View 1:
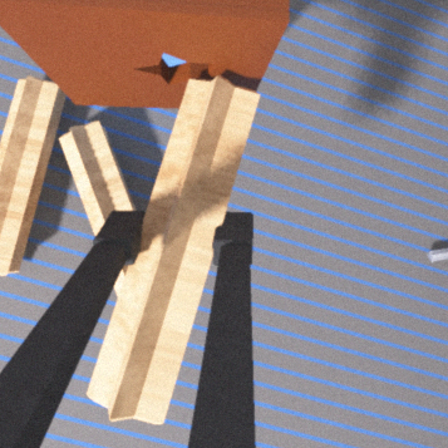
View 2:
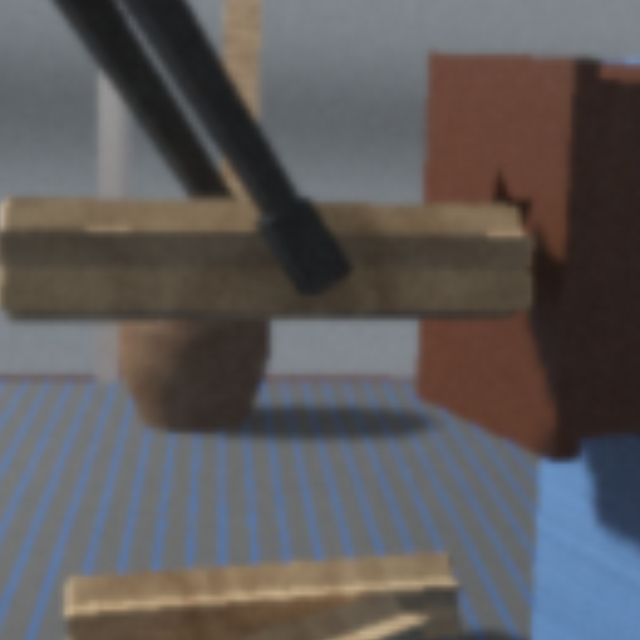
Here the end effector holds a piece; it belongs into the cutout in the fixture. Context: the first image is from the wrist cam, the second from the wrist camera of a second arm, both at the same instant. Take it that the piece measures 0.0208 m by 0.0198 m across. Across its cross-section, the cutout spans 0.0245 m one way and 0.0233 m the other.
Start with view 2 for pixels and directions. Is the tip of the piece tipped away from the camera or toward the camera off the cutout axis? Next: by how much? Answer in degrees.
Toward, 16°

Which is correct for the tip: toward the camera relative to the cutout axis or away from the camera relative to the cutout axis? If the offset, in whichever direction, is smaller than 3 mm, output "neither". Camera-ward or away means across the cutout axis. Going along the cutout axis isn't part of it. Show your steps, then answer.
View 2: tip at (524, 265), cutout at (504, 233)
View 1: tip at (227, 88), cutout at (181, 71)
Let g be the gap along the axis, d the offset away from view 2's camera, and s the offset downward in view 2
s ≈ 5.8 mm
In view 2 it looks -3.4 mm out along the axis: 0.88 g + 0.47 d - 0.01 s = -3.4
In view 1 it looks 13.0 mm across the axis (right is positive): -0.99 d + 0.16 s = 13.0
Solving: g = 2.7 mm, d = -12.2 mm
Answer: Toward

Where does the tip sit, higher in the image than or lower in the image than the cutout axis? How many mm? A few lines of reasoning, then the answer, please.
Tip at (524, 265), cutout at (504, 233)
Gap along the axis ≈ 2.6 mm
Pushed straight in, it lands at (536, 265)
Its miss has a component of 31.9 px down in the image
Scale that way ≈ 5.46 px/mm
Offset = 31.9 / 5.46 = 5.8 mm
Answer: Lower, 5.8 mm
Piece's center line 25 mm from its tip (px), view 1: (201, 172)
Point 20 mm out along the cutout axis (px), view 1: (179, 144)
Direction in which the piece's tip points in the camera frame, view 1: [0.27, -0.95, 0.17]
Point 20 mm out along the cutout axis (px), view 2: (405, 234)
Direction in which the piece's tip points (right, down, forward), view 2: [0.96, 0.00, 0.29]
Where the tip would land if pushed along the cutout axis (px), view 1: (228, 79)
